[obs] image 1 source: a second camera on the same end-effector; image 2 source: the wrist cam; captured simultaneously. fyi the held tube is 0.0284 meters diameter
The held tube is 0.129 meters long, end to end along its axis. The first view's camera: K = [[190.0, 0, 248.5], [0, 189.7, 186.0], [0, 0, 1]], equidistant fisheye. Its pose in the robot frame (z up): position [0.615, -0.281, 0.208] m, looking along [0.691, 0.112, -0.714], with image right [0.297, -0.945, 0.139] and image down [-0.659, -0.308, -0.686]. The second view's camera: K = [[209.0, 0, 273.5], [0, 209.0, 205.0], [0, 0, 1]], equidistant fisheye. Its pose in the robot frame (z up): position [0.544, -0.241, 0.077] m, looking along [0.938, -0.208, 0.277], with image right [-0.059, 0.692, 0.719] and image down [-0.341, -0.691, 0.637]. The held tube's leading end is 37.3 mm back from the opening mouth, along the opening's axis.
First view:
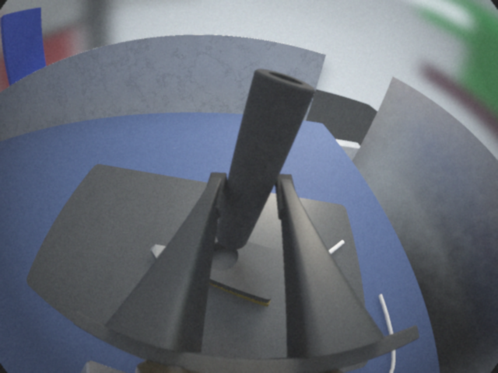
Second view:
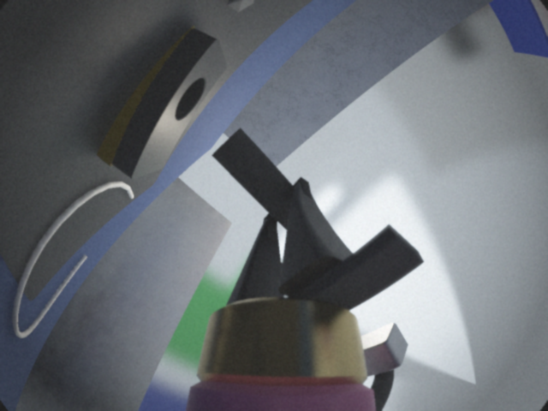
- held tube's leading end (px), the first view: [232, 235]
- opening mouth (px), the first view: [221, 255]
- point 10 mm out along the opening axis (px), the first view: [220, 250]
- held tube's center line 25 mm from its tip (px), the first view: [237, 218]
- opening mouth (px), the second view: [191, 99]
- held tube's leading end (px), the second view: [225, 141]
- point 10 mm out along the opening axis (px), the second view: [202, 105]
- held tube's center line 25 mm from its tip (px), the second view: [249, 166]
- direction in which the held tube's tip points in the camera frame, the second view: [-0.65, -0.67, -0.36]
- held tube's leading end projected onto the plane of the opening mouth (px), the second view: [184, 115]
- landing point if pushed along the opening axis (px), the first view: [234, 254]
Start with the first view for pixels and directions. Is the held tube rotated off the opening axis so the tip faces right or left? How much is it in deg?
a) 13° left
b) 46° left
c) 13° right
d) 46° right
a
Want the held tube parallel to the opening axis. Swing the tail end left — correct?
yes
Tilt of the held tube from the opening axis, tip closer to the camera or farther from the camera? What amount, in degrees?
4° farther
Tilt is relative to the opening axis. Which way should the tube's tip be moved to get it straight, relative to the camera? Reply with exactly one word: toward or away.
toward
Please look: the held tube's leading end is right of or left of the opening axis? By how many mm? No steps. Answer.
13.6 mm right
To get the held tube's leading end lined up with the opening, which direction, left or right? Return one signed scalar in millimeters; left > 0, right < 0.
+13.6
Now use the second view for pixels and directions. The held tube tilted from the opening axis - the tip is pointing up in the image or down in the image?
up
